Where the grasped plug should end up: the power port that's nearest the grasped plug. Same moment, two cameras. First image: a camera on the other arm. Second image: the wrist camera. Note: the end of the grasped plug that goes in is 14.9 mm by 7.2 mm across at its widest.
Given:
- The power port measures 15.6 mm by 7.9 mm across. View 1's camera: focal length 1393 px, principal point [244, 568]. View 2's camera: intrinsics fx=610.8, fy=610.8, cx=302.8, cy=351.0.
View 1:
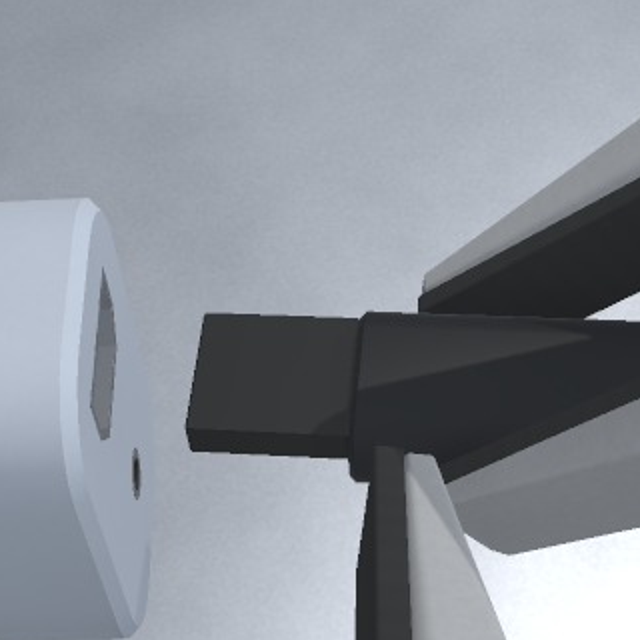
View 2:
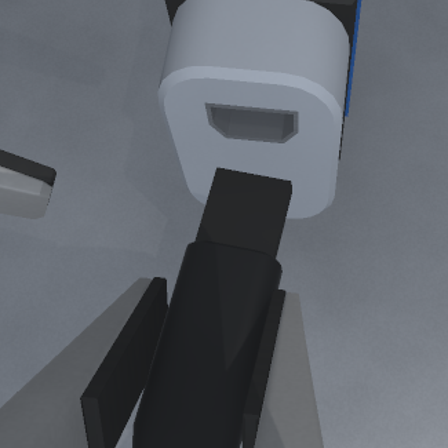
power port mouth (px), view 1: [104, 363]
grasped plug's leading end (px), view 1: [198, 389]
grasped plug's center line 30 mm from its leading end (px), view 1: [484, 401]
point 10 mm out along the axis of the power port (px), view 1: [202, 360]
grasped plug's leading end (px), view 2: [255, 184]
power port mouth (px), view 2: [253, 124]
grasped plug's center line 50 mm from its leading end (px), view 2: [189, 427]
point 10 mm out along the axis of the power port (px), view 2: [246, 168]
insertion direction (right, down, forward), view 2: [0.10, -0.95, 0.30]
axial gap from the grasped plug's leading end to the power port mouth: 9 mm
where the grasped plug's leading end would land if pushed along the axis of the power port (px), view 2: [261, 146]
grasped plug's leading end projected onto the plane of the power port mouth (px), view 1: [116, 392]

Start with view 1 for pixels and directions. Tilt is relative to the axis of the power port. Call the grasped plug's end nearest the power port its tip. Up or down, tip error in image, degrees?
Up 4°

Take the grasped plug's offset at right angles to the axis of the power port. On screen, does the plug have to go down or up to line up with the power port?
Up

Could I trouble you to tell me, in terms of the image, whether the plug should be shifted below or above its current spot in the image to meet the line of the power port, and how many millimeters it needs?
Above, 3 mm

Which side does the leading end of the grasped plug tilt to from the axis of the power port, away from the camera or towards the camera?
away

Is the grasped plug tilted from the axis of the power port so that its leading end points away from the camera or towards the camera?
away

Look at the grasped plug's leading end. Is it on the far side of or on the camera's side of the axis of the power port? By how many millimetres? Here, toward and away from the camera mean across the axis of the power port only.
far side, 6 mm

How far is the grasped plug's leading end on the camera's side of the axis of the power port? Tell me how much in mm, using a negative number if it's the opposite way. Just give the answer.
-6
